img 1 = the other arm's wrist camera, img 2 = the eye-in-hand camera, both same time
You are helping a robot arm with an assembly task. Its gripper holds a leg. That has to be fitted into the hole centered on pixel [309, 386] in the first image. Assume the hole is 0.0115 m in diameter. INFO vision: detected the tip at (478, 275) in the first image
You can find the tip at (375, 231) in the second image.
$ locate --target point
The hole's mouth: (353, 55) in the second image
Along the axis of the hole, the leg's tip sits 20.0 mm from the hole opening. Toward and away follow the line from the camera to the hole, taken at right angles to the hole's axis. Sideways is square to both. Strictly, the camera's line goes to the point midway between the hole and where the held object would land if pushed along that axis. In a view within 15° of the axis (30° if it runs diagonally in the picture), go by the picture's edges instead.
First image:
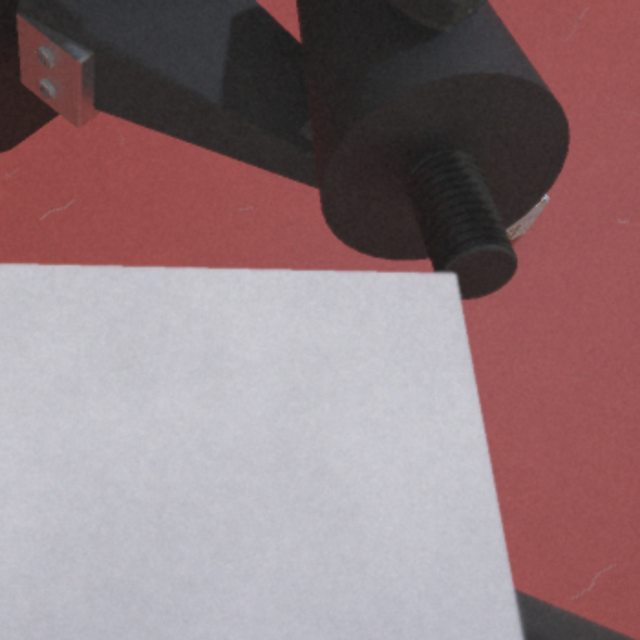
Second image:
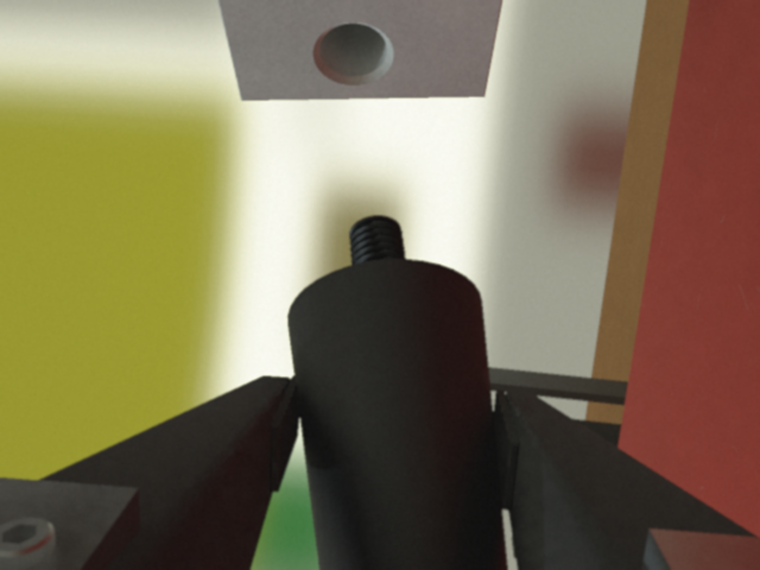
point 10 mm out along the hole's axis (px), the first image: (303, 317)
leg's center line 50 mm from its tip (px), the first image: (391, 39)
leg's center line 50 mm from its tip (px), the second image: (406, 501)
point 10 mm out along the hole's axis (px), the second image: (353, 99)
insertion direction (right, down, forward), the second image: [-0.01, -0.87, 0.49]
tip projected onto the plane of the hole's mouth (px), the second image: (373, 147)
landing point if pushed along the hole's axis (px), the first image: (504, 407)
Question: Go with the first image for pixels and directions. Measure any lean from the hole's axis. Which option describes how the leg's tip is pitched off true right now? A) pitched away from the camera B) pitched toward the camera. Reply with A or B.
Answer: B
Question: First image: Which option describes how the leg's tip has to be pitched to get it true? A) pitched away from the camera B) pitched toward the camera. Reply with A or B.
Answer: A
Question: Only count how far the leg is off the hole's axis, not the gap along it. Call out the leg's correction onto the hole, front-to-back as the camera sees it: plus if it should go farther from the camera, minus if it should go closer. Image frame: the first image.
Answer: -10.6 mm
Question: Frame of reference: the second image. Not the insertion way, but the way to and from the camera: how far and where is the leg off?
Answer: 23.2 mm too far from the camera
